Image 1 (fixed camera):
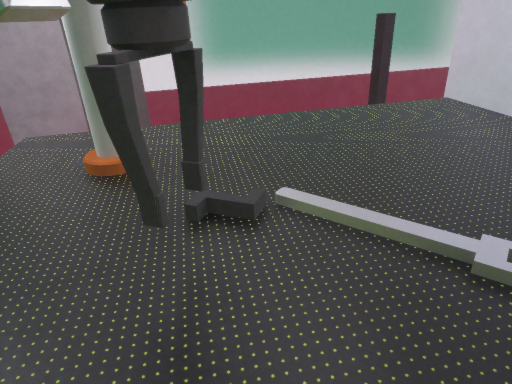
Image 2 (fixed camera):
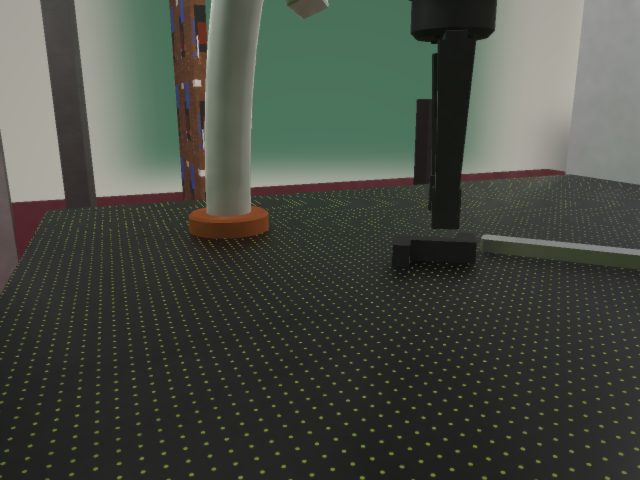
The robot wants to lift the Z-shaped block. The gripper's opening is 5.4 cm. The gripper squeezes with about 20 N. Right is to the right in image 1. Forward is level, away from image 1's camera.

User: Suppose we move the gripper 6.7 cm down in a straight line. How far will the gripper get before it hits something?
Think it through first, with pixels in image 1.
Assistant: Path of the gripper's tip: [177, 204] to [188, 267]
Height above the table: 5.8 cm to -0.8 cm
After 5.9 cm, a finger hits the table at [193, 242].
Answer: About 5.9 cm
